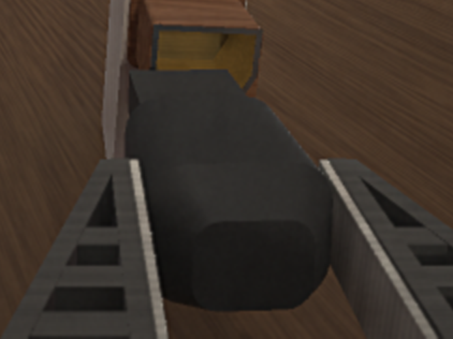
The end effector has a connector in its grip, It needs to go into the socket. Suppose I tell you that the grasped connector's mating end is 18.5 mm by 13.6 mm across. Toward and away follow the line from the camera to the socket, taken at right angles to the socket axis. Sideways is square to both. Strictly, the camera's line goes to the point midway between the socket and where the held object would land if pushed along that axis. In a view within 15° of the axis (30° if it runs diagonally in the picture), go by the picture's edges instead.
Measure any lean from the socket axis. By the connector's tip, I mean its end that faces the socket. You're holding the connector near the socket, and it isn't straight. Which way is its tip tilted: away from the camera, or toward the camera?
away
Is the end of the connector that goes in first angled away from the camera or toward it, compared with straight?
away
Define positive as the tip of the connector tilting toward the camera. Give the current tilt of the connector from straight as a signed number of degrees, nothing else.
-4.3
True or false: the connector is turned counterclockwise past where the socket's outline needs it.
True
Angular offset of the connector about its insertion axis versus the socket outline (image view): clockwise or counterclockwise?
counterclockwise
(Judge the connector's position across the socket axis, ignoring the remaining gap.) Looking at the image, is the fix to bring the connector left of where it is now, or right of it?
The fix is to bring it right.
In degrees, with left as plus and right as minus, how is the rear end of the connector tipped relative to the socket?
-3.2°
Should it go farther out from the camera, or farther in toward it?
Farther in toward the camera, 1 mm.
